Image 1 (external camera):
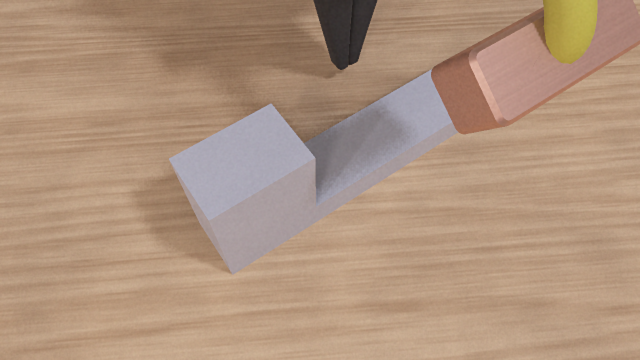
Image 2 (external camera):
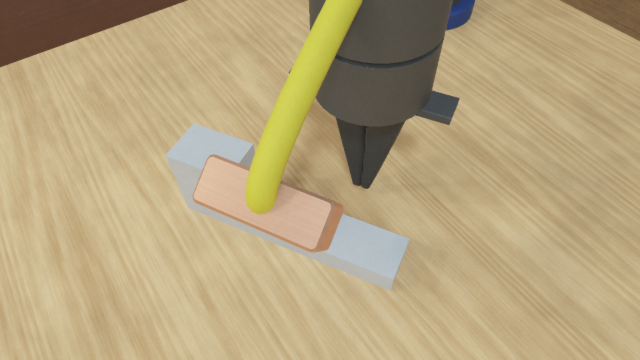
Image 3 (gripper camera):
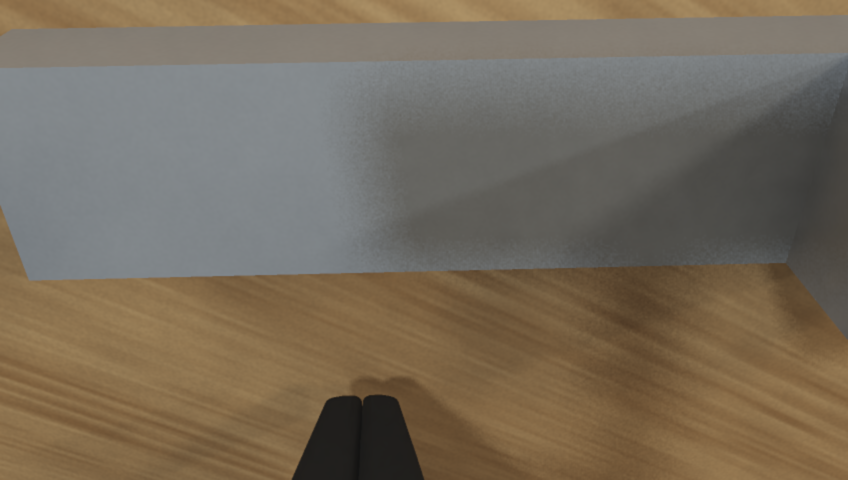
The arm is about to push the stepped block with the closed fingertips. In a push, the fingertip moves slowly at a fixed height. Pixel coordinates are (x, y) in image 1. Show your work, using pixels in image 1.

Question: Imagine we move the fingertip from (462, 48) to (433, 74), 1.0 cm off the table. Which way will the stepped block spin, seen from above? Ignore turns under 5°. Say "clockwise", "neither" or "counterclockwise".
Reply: Center of mass: (311, 167)
Looking along the push, its line passes 0.1 cm left of the center of mass.
That leaves almost no lever to turn it.
Answer: neither
